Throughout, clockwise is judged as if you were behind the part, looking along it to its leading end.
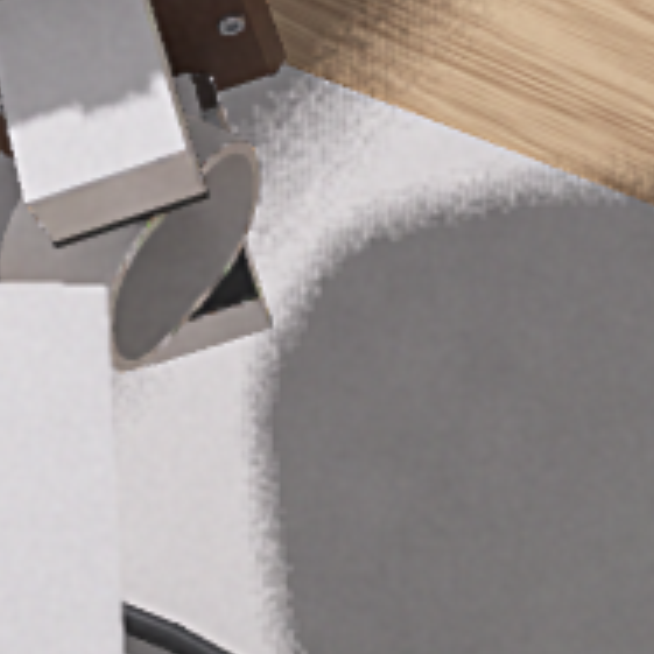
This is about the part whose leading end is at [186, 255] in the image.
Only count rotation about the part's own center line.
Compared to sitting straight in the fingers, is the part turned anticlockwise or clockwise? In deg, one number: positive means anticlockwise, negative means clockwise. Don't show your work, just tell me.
18
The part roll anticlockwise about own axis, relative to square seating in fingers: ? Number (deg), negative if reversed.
18
